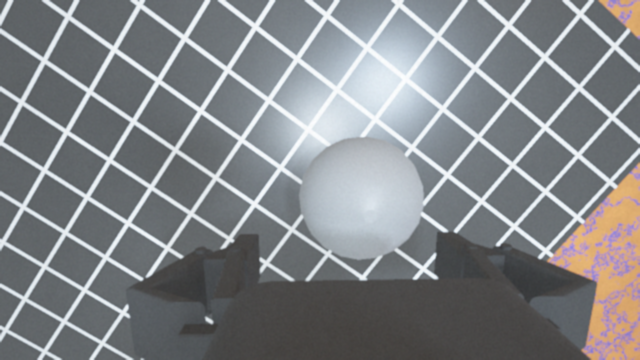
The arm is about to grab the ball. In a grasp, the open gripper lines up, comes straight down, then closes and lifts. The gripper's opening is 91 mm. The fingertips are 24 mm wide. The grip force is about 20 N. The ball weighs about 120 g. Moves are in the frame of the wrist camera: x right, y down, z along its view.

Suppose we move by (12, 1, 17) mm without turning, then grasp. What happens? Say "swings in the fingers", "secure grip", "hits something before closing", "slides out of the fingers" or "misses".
slides out of the fingers
